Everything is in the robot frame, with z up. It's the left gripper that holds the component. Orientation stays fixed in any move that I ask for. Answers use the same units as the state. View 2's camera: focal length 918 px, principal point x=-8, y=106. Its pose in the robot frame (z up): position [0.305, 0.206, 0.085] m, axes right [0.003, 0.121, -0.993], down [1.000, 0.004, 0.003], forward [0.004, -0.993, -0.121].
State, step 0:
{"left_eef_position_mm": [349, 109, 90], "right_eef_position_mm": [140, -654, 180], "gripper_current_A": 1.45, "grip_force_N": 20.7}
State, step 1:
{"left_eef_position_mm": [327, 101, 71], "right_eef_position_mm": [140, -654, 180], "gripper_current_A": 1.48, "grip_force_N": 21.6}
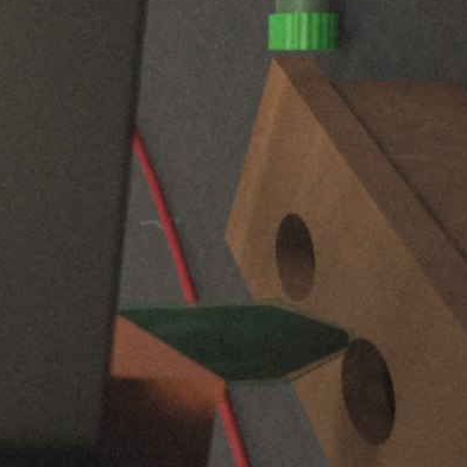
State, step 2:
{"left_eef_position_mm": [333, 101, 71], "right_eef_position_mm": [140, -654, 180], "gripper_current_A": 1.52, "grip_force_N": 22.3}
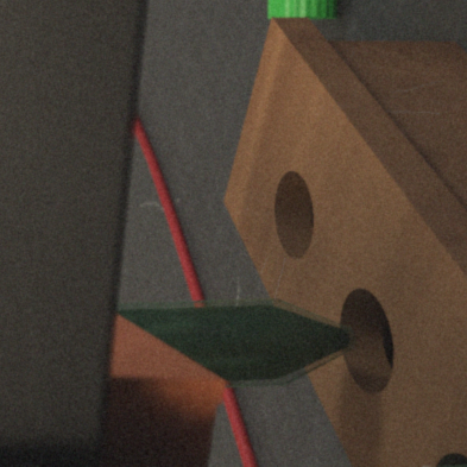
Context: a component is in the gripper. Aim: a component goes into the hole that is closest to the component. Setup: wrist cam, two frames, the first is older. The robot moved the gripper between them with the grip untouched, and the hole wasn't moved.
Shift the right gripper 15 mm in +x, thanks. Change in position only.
[15, 0, 0]
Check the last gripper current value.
1.52 A
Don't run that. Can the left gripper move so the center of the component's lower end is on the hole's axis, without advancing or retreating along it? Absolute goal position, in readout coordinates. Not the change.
[333, 101, 71]
